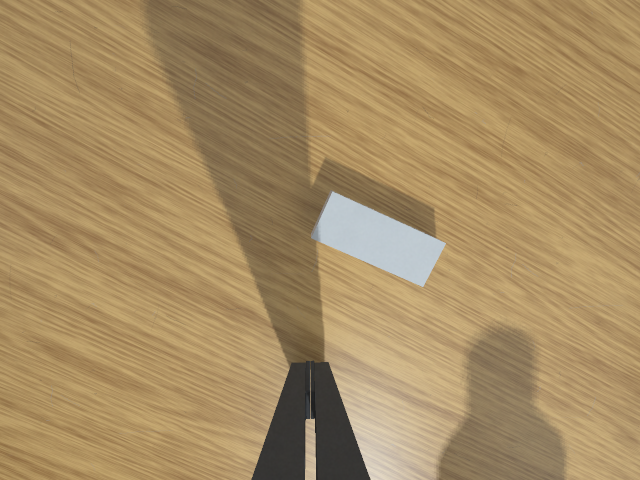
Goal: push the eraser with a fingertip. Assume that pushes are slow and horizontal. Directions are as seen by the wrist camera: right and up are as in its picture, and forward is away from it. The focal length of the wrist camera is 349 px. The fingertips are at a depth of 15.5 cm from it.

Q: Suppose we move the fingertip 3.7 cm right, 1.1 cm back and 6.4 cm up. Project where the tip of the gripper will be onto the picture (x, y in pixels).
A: [398, 228]

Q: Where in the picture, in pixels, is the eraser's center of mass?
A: [376, 238]

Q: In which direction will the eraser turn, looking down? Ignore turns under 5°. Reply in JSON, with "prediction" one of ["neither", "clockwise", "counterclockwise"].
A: {"prediction": "counterclockwise"}

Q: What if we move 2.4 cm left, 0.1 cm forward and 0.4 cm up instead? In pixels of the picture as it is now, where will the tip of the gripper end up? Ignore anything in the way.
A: [256, 362]

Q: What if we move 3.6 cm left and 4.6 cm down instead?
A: [228, 477]

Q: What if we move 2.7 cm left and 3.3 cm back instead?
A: [229, 409]
